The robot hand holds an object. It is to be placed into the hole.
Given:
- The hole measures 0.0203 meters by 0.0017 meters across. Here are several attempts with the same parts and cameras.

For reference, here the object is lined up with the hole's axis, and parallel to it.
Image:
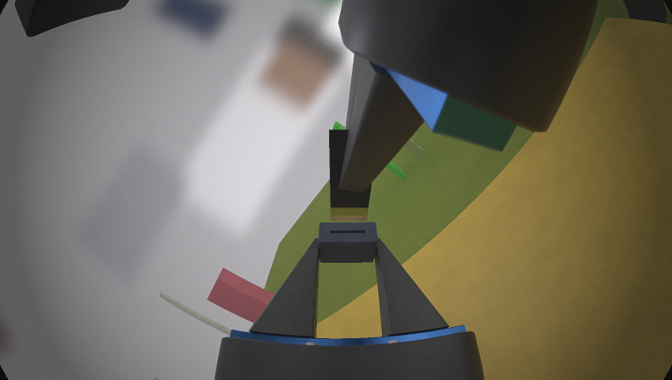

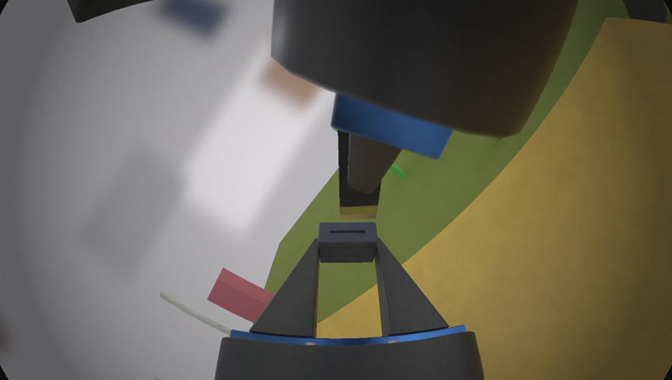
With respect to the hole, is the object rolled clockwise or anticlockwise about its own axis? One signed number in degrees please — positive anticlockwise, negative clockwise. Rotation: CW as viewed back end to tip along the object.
2
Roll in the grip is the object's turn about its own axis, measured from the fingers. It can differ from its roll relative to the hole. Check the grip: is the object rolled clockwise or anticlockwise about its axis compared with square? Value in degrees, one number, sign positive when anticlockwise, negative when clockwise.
17
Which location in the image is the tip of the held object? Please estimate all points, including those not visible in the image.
(358, 218)

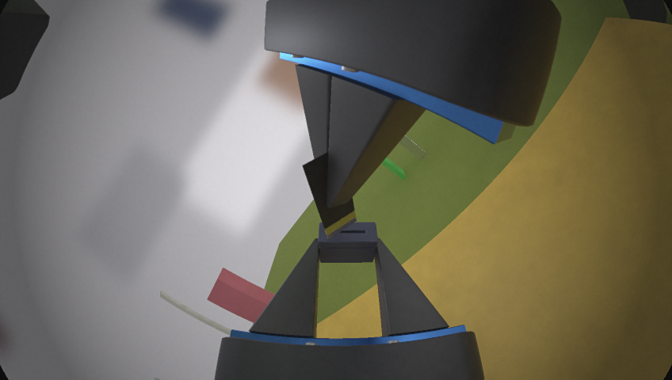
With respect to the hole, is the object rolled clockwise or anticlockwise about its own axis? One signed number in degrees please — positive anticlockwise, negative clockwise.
33
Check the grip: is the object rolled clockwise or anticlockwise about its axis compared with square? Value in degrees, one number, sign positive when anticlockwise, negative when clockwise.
0
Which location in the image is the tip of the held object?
(342, 229)

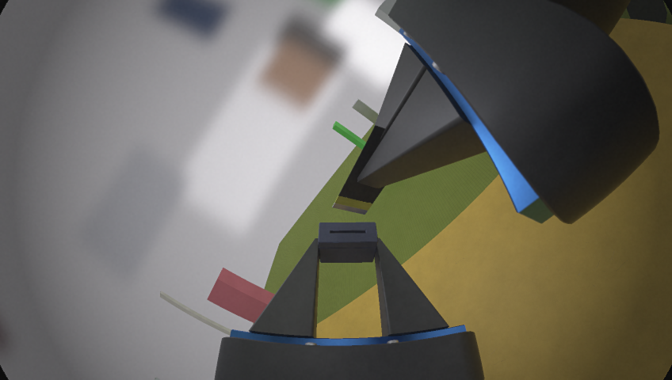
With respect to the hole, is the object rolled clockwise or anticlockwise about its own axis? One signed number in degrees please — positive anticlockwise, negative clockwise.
0
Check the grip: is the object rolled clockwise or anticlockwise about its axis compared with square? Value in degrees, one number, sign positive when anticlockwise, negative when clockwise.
-1
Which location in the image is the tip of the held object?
(349, 210)

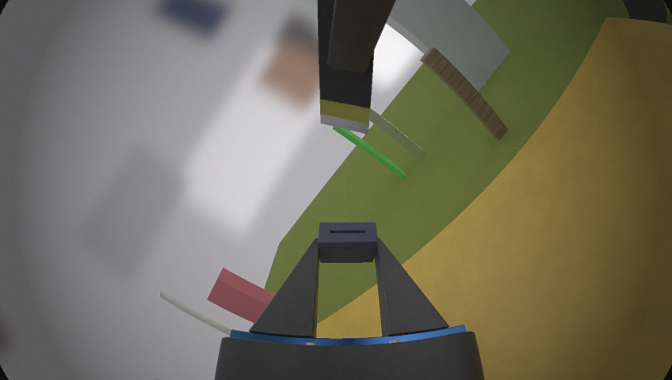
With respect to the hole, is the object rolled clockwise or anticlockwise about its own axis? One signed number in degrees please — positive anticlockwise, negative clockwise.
-27
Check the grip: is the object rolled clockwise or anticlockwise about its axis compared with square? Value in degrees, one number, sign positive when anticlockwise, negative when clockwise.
-27
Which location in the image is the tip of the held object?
(343, 128)

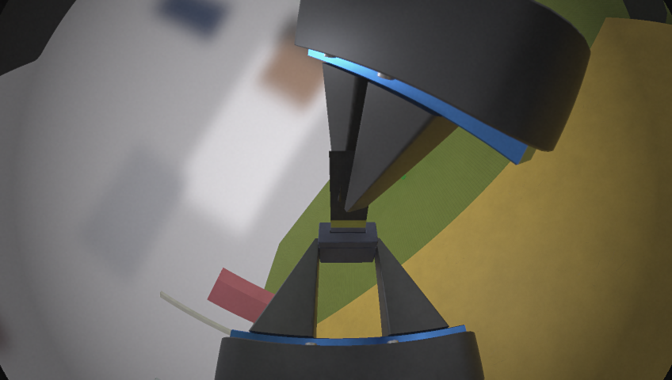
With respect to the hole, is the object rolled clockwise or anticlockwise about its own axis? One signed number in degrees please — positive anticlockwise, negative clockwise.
0
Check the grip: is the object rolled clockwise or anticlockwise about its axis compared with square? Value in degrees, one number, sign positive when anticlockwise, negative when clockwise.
-28
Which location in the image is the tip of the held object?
(347, 231)

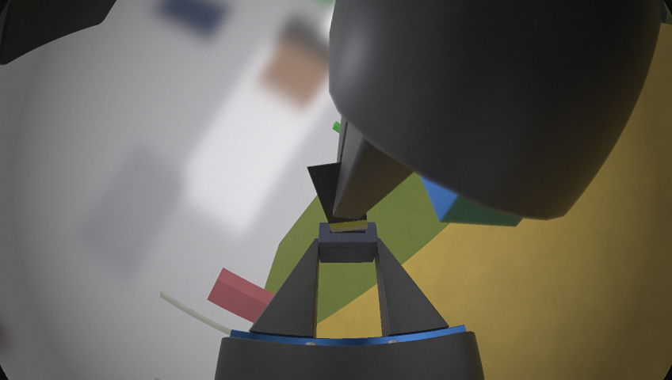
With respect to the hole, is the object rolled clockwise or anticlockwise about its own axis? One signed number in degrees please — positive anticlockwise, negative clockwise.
1
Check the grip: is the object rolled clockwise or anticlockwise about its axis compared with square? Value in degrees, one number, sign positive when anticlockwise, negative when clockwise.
-1
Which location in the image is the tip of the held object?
(349, 230)

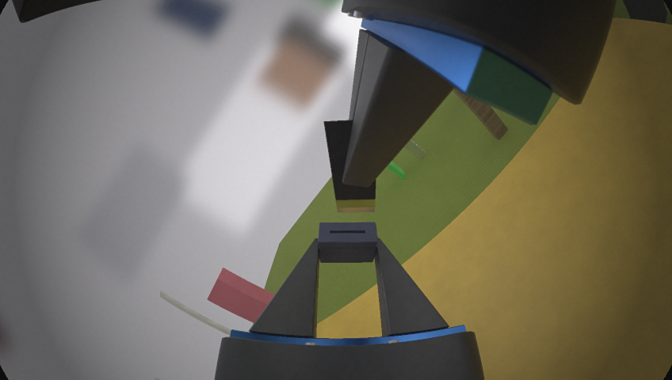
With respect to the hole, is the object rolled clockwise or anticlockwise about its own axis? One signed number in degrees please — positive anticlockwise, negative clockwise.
-4
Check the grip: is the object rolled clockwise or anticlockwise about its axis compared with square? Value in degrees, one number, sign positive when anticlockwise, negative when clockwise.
-4
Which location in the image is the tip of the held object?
(356, 212)
